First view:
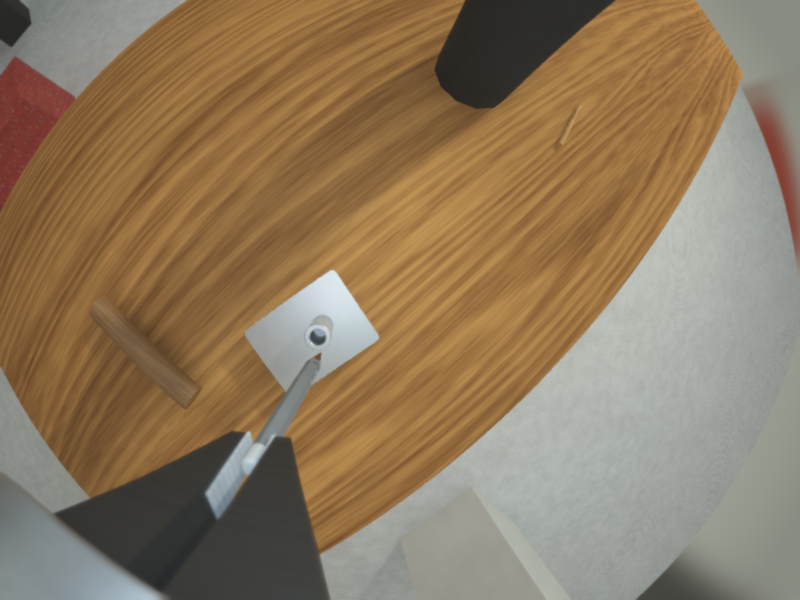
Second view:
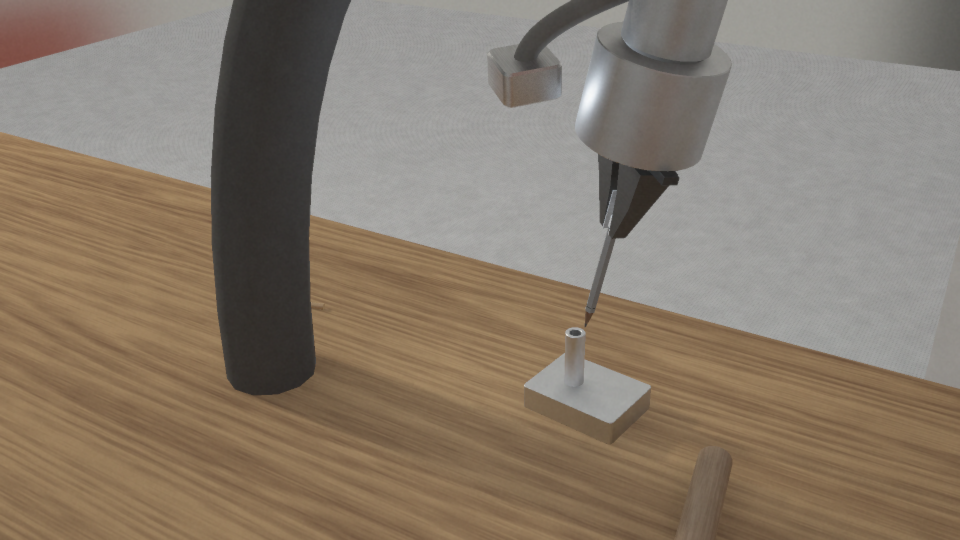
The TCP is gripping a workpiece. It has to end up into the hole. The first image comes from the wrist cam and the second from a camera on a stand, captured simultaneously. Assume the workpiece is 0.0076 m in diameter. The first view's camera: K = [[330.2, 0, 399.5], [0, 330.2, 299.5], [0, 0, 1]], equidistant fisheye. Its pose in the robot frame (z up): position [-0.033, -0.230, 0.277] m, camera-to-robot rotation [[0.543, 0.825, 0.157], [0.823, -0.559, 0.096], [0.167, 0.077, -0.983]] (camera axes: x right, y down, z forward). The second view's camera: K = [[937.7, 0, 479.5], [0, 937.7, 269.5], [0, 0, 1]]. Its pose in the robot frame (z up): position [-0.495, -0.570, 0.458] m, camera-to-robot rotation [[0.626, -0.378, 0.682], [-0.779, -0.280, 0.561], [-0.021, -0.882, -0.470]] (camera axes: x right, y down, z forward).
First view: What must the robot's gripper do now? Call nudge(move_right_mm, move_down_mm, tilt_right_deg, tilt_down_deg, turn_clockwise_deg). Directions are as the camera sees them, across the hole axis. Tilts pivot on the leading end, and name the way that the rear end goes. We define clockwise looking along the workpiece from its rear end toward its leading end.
nudge(-1.5, -8.1, 10, -8, 0)
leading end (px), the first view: (320, 353)
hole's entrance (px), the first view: (317, 337)
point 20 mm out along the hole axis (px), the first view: (314, 345)
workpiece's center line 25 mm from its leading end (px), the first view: (308, 372)
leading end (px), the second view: (585, 327)
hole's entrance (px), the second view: (575, 332)
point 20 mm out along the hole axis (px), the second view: (576, 308)
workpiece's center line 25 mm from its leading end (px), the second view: (593, 299)
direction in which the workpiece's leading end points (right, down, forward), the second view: [-0.16, 0.81, 0.56]
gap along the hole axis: 1.8 mm
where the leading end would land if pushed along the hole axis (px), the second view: (585, 329)
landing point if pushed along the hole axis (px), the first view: (320, 352)
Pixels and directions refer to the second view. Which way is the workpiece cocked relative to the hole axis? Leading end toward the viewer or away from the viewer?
away
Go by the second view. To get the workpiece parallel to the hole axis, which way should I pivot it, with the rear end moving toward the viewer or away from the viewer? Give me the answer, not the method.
away
